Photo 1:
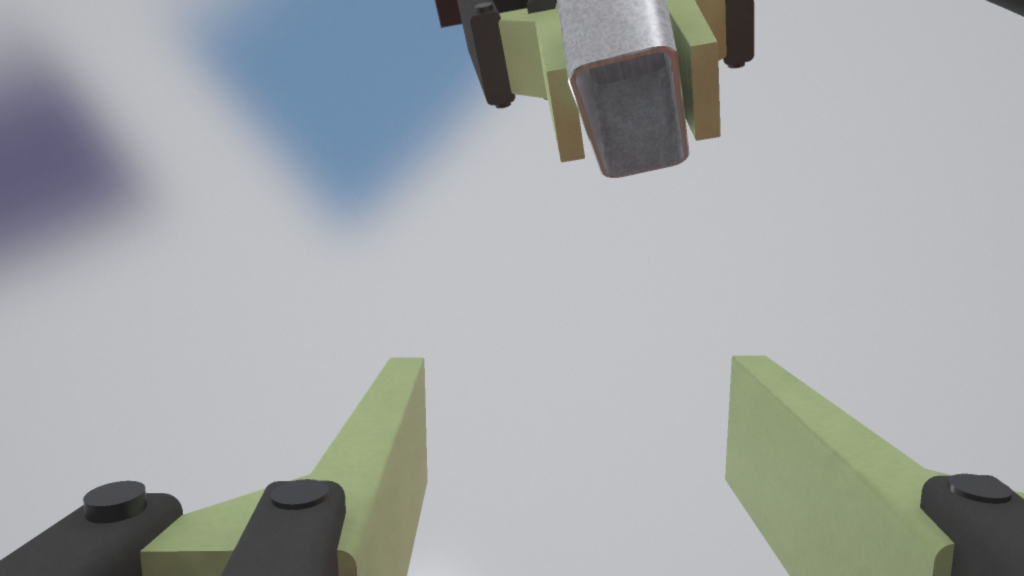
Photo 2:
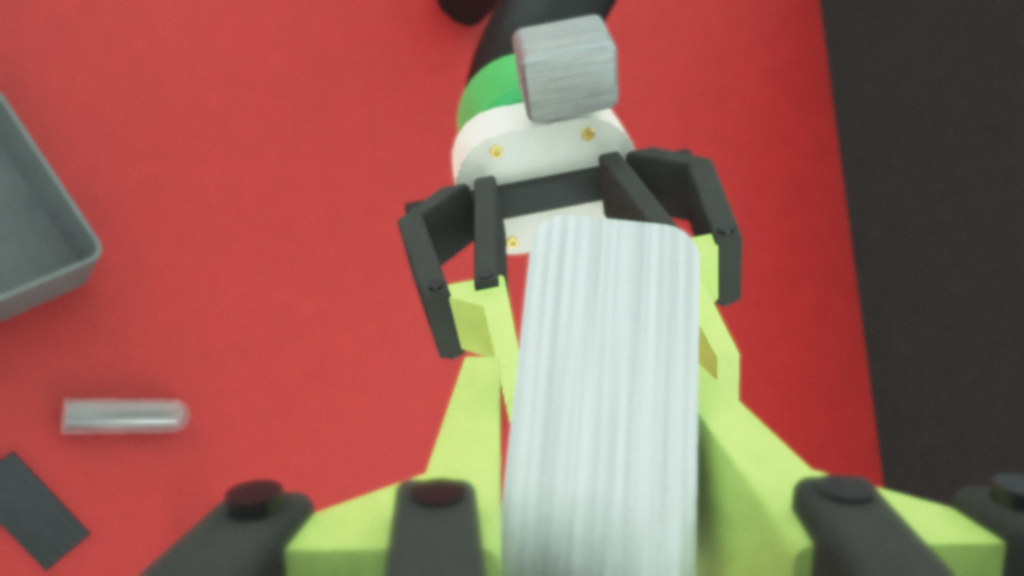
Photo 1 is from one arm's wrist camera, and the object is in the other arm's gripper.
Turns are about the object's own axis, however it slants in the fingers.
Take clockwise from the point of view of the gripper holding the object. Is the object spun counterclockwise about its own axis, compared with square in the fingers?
no
